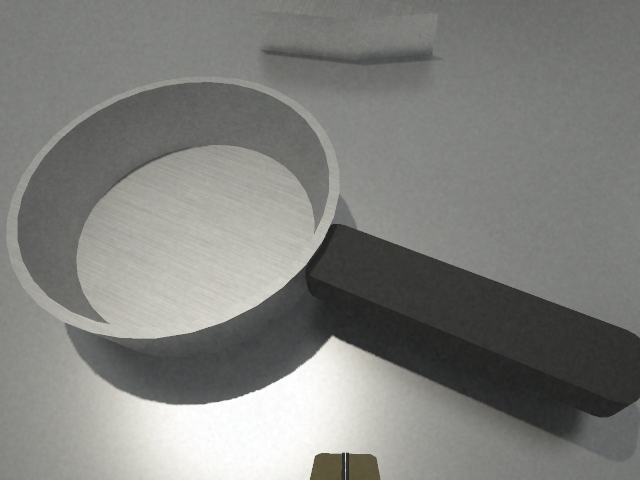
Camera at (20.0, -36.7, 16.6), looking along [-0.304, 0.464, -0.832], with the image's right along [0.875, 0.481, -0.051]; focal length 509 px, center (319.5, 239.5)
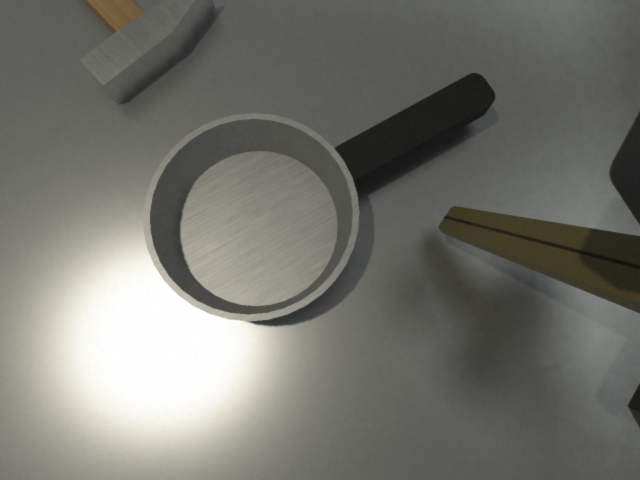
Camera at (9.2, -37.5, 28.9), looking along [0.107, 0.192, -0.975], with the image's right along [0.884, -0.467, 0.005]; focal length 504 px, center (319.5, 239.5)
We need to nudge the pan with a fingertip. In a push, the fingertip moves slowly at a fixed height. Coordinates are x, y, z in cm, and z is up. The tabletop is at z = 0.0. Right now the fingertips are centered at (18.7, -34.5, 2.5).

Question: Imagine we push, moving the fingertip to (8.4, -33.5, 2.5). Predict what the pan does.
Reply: It slides, and turns clockwise by about 30° (seen from above).

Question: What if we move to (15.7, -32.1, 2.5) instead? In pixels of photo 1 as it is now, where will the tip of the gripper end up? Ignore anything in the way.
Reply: (293, 334)
